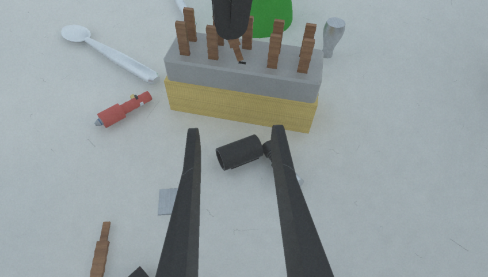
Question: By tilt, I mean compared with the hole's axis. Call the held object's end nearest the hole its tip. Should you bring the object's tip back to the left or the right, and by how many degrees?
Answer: The left, 17°
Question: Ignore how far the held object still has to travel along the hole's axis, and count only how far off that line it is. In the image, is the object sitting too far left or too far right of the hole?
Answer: Left
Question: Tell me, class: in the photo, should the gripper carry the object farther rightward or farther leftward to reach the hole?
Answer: It should carry it farther rightward.
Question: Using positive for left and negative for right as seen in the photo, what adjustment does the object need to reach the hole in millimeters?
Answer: -1.5 mm
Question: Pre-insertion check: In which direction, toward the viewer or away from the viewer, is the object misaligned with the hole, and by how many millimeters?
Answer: Toward the viewer, 3.6 mm
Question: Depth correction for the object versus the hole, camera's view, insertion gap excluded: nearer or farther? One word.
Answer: farther
